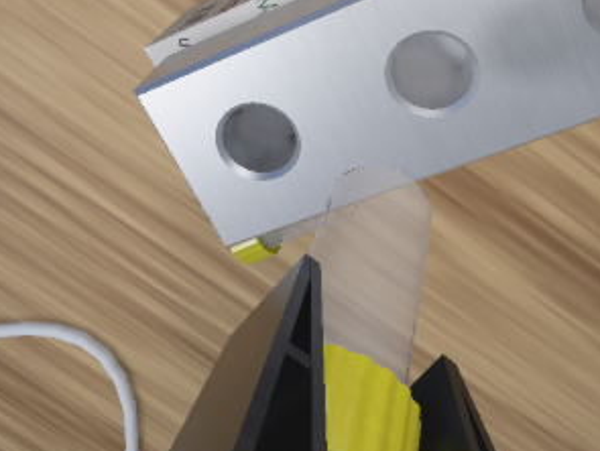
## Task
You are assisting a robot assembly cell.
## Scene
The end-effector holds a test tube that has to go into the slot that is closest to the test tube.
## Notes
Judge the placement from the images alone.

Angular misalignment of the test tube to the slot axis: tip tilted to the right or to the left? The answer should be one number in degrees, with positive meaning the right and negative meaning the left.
8
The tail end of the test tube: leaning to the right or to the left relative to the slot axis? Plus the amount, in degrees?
8° left
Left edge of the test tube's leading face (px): [336, 195]
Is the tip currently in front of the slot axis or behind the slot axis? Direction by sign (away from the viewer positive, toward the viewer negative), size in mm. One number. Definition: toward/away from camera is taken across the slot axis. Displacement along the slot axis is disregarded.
4.6
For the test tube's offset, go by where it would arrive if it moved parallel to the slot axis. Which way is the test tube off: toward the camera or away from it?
Away from the camera, 4.6 mm.
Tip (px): [381, 202]
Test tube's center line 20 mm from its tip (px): [355, 307]
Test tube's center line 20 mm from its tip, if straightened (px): [374, 288]
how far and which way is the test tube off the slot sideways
9.6 mm left
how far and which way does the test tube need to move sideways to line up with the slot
9.6 mm right
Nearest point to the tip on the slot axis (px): [440, 180]
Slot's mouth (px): [431, 74]
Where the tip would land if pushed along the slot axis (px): [389, 92]
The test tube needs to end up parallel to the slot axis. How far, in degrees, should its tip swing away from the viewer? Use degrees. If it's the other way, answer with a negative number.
11
